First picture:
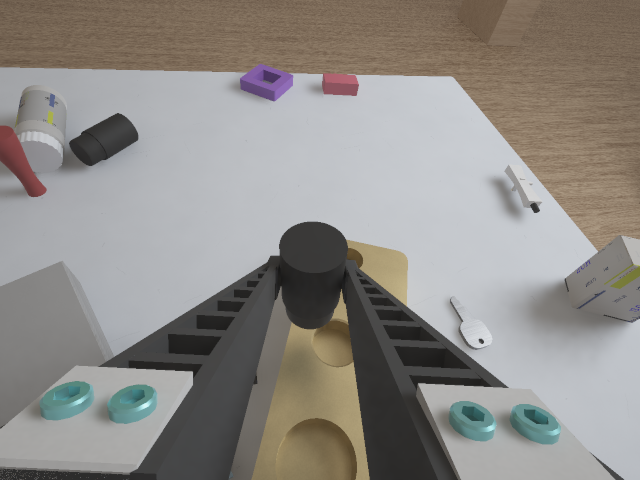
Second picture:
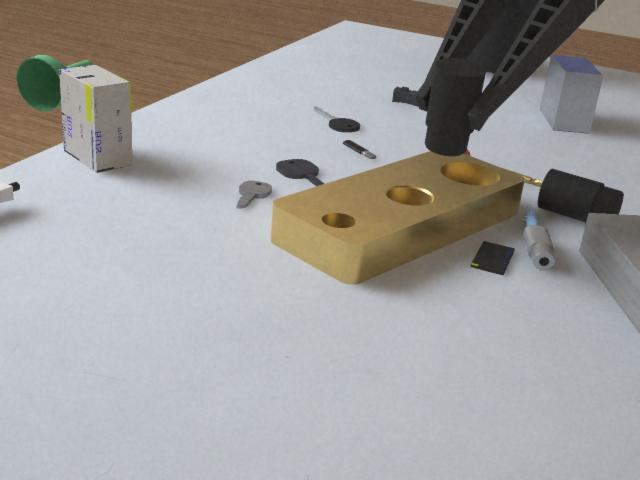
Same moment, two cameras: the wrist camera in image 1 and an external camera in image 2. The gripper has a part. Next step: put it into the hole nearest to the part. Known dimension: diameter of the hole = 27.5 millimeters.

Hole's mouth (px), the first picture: (336, 341)
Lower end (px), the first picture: (310, 308)
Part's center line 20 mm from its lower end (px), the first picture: (311, 285)
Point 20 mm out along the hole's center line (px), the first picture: (341, 327)
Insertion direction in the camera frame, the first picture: [-0.11, 0.62, 0.78]
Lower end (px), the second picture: (445, 147)
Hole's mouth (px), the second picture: (409, 195)
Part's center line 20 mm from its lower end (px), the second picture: (451, 114)
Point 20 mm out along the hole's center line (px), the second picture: (414, 163)
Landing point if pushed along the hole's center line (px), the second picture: (436, 205)
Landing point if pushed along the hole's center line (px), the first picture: (304, 337)
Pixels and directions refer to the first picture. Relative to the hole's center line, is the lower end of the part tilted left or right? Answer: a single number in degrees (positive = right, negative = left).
+4
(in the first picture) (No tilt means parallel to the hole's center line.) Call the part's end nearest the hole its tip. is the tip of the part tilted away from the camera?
no
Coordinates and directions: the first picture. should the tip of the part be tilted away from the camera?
yes
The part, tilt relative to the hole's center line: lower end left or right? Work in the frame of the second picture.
Left
